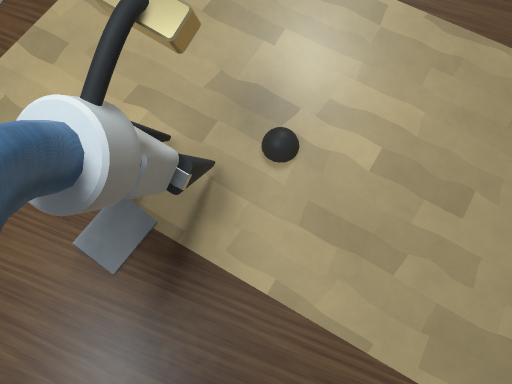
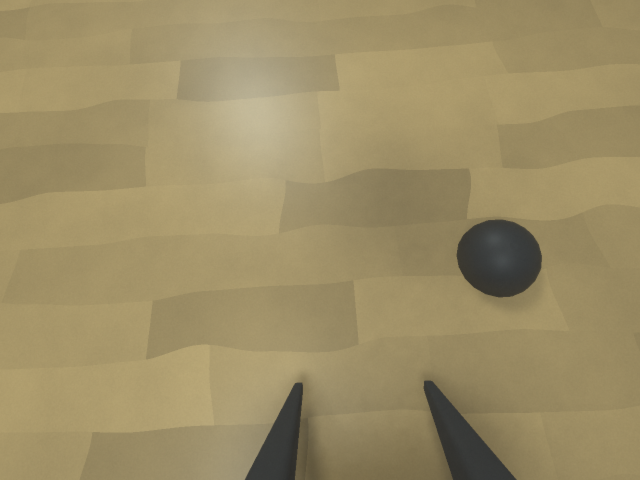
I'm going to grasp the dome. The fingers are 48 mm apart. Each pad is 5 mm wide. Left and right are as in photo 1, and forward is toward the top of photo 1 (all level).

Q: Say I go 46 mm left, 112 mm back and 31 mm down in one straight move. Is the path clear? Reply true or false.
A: false
